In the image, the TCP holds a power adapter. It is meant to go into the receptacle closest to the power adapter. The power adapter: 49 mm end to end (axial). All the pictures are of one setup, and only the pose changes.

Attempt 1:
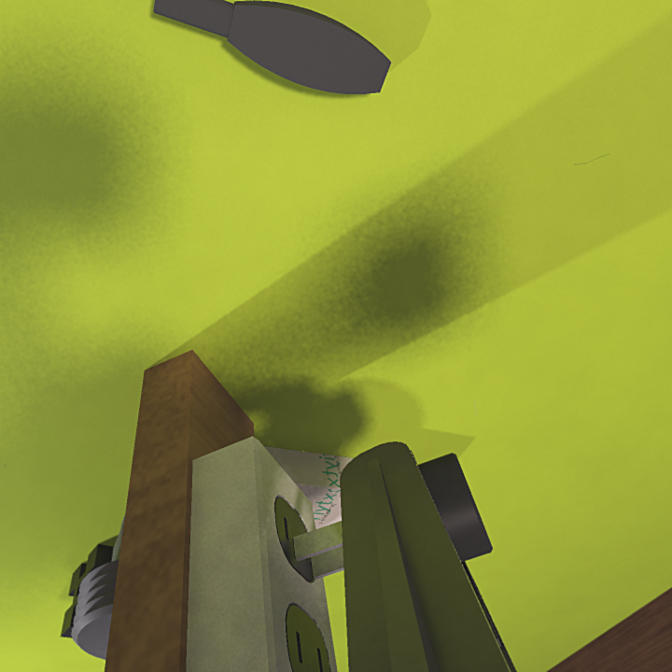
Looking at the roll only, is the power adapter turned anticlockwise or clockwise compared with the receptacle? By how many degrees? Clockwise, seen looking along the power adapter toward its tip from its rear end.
anticlockwise, 0.2°

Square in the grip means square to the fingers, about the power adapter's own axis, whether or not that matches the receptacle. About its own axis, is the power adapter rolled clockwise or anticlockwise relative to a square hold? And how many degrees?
anticlockwise, 28.7°

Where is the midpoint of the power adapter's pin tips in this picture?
(303, 559)

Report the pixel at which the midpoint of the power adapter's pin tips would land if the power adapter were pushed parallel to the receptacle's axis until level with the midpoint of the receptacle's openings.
(302, 559)

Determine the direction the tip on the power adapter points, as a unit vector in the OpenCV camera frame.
[-0.92, 0.36, 0.13]

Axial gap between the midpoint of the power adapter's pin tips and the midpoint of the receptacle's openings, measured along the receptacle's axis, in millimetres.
0.3 mm

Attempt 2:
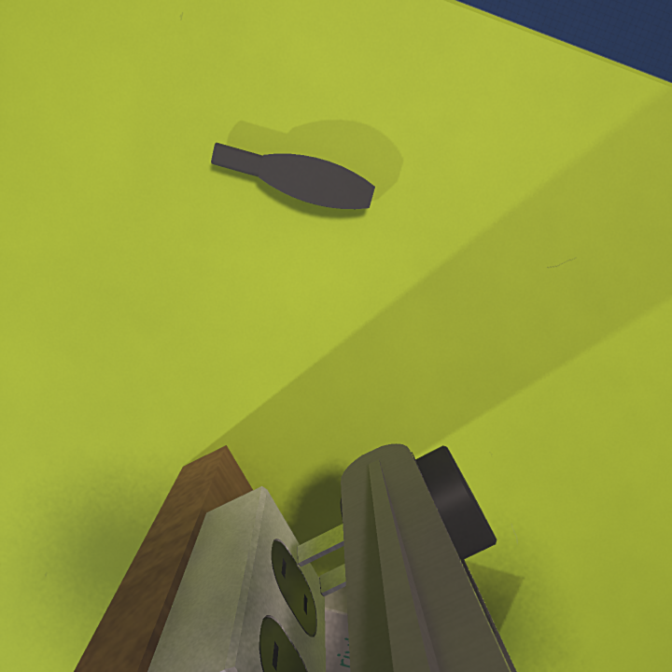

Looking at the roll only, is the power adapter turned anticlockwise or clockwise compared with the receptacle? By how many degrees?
anticlockwise, 9.8°

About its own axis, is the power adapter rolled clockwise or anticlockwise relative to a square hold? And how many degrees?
anticlockwise, 9.8°

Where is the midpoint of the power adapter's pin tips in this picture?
(309, 572)

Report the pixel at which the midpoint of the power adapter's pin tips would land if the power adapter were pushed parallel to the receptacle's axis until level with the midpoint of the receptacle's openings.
(293, 579)

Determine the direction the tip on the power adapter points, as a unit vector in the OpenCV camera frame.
[-0.87, 0.47, 0.11]

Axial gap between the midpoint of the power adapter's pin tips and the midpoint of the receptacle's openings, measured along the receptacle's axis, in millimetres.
5.0 mm

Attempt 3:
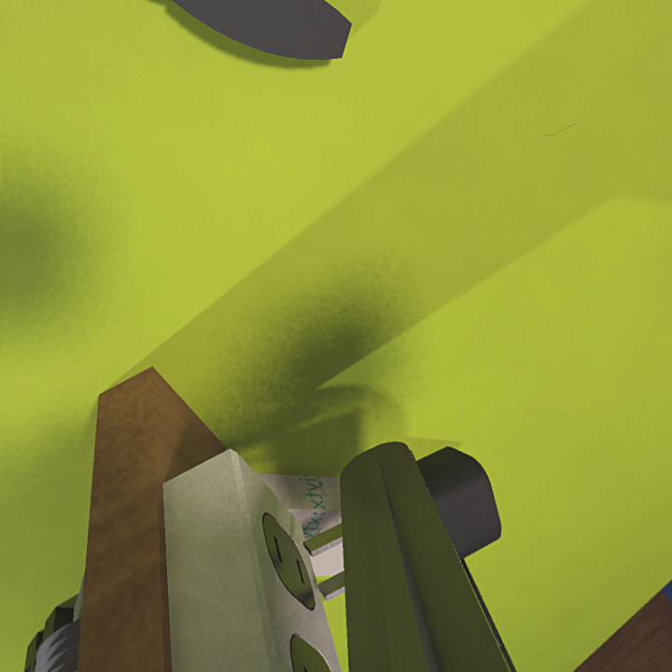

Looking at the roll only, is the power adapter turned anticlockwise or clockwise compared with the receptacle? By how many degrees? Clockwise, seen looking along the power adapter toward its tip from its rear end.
clockwise, 27.2°

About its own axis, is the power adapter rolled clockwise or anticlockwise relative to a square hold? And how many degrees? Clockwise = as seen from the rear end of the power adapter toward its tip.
anticlockwise, 1.4°

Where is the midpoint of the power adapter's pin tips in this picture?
(314, 571)

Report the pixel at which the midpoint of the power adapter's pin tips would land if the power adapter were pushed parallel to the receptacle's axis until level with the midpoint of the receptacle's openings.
(304, 576)

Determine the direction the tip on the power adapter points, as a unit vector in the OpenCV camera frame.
[-0.89, 0.33, -0.31]

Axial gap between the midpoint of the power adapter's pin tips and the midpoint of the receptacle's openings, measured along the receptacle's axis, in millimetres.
2.9 mm

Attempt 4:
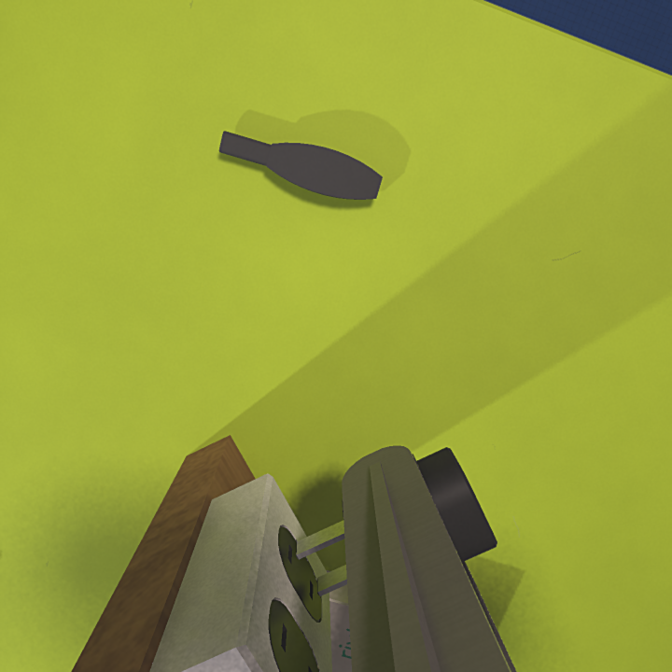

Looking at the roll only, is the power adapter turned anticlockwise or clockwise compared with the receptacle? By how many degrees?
0.0°

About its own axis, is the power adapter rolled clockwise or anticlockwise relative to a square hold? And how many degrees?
0.0°

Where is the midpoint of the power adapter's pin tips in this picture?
(307, 569)

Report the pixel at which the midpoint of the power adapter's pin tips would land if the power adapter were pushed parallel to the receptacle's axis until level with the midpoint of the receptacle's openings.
(300, 572)

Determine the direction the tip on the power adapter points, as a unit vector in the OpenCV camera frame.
[-0.90, 0.44, 0.07]

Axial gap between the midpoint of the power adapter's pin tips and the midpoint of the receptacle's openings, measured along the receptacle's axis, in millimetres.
2.0 mm

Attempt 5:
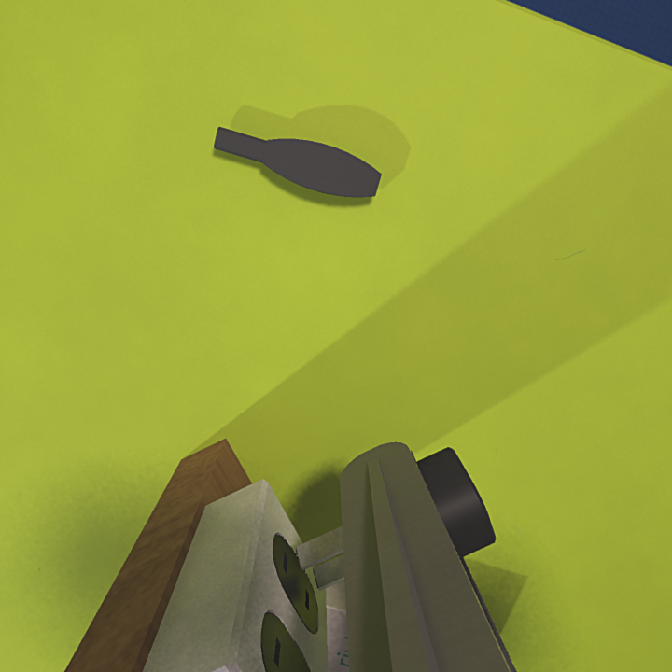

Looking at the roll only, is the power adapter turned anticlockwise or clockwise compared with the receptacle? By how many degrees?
anticlockwise, 26.9°

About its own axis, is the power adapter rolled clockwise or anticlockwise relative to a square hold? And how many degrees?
anticlockwise, 27.0°

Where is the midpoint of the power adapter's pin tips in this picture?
(307, 569)

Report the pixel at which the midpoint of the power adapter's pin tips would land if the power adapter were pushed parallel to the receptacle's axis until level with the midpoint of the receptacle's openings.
(297, 574)

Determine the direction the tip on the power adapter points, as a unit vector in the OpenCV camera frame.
[-0.91, 0.42, 0.02]

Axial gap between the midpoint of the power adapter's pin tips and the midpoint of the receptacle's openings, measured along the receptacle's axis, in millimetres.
3.0 mm

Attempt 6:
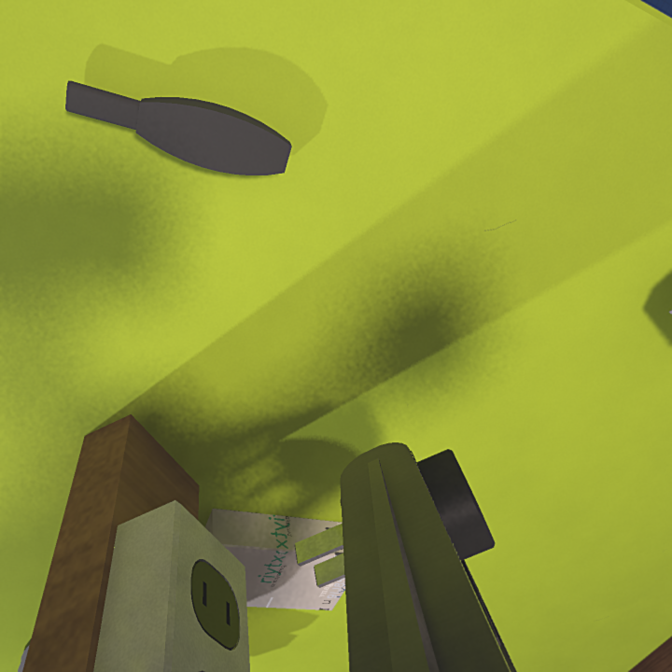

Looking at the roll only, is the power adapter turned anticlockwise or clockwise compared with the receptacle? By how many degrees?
0.0°

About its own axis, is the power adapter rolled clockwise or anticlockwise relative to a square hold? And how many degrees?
anticlockwise, 23.6°

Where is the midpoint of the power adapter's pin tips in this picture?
(306, 566)

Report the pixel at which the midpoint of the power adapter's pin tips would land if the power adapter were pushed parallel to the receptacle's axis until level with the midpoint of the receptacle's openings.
(216, 603)

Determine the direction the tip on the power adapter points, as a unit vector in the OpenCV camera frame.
[-0.90, 0.42, 0.10]

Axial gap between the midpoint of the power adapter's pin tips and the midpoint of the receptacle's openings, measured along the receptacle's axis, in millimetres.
27.9 mm
